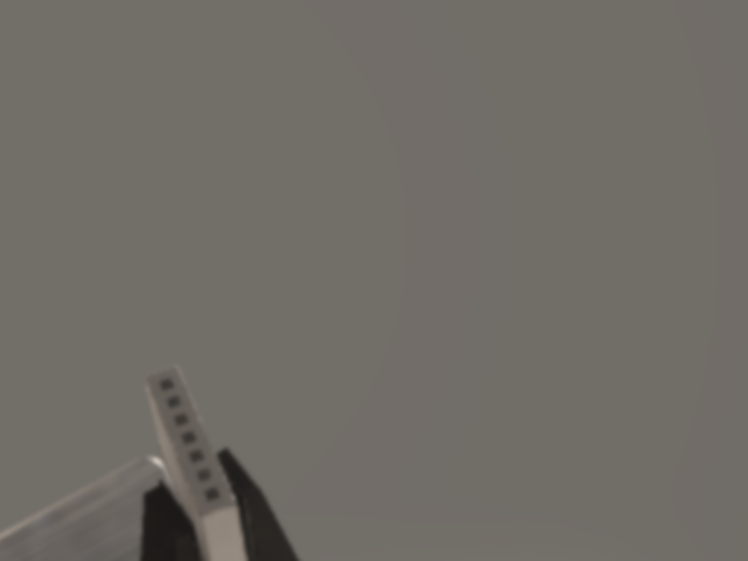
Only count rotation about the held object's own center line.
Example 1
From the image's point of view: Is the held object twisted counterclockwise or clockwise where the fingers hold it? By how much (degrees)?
clockwise, 12 degrees
